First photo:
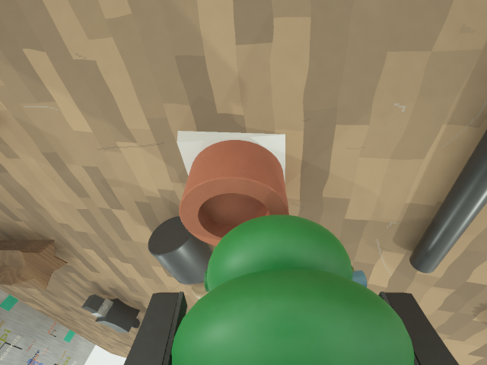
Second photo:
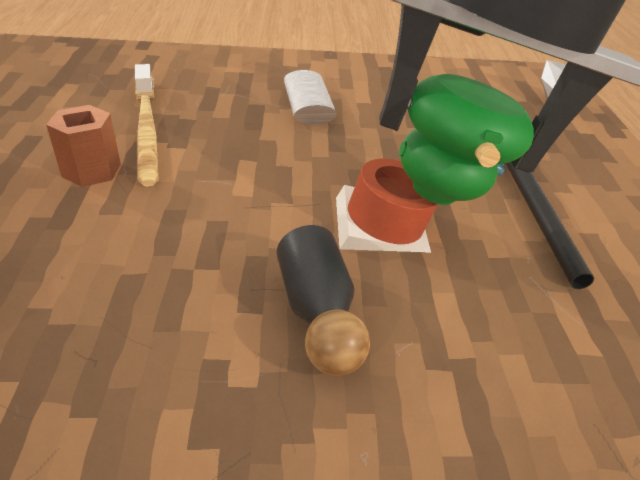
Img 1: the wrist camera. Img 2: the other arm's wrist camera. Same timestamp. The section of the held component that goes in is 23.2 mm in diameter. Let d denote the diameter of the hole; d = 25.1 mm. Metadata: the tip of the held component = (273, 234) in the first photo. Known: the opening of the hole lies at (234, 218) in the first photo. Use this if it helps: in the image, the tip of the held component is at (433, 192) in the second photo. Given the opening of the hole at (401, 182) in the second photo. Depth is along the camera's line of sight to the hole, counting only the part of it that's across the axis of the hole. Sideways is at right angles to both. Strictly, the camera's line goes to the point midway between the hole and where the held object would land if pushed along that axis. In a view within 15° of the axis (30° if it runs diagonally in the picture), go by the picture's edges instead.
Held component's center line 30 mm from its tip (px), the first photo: (283, 324)
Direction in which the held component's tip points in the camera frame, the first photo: [0.00, -0.60, 0.80]
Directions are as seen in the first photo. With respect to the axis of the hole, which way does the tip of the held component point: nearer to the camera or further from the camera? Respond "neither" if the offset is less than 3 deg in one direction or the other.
Further
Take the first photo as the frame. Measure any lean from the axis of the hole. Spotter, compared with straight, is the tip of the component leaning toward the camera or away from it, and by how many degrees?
Away from the camera, 5°
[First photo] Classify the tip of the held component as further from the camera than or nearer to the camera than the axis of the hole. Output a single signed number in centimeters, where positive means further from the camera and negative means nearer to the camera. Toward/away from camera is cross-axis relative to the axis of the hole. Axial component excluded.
0.6
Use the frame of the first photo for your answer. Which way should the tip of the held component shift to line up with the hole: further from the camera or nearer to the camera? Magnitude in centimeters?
Nearer, 0.6 cm
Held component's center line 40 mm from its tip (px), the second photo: (473, 110)
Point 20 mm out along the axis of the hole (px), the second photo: (418, 145)
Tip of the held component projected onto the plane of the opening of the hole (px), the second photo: (431, 197)
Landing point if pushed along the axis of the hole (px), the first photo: (272, 229)
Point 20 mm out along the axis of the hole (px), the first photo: (229, 273)
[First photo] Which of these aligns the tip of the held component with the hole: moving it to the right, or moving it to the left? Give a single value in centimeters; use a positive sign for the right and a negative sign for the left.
-1.4
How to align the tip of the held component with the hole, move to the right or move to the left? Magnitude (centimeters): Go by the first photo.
Left, 1.4 cm
